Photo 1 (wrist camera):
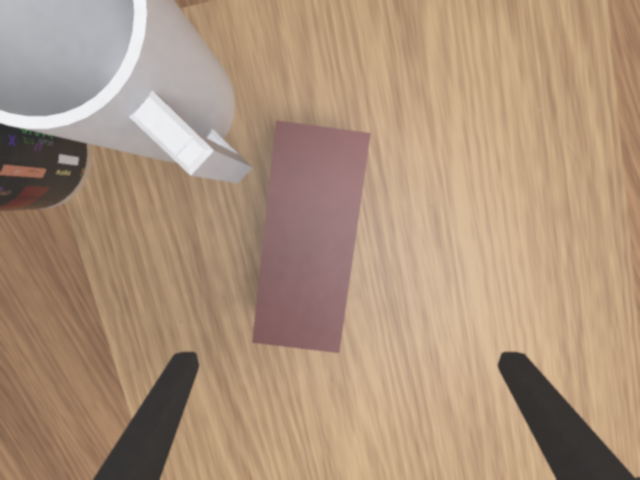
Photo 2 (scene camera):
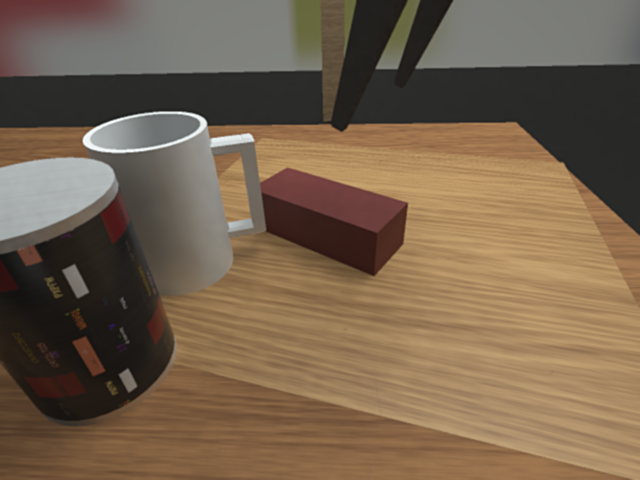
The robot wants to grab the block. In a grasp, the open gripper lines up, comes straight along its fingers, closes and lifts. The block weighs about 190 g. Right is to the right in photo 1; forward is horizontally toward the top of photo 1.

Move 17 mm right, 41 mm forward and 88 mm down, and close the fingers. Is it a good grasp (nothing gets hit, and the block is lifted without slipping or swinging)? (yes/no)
no
